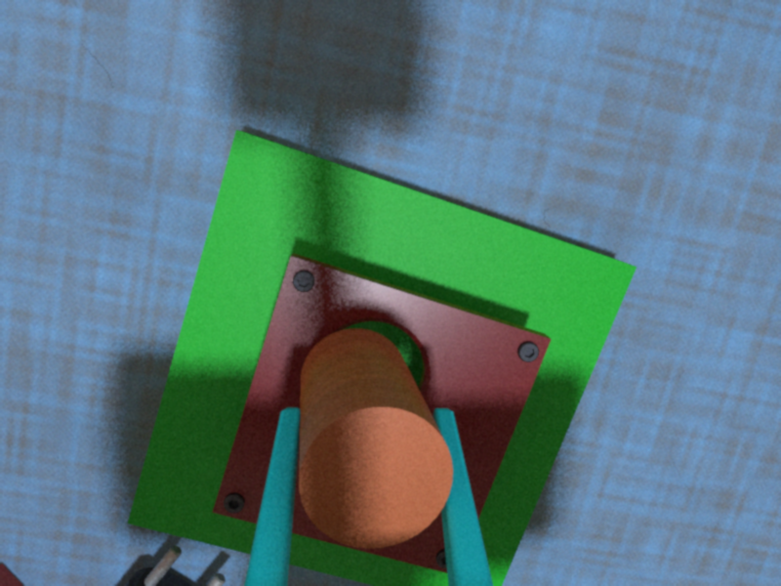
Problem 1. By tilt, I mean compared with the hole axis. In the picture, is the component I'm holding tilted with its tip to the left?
Yes
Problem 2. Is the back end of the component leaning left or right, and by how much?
Right, 4.6°
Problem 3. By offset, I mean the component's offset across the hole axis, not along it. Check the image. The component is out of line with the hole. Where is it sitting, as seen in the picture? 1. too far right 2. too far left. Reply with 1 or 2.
2
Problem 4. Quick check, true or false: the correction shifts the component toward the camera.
False
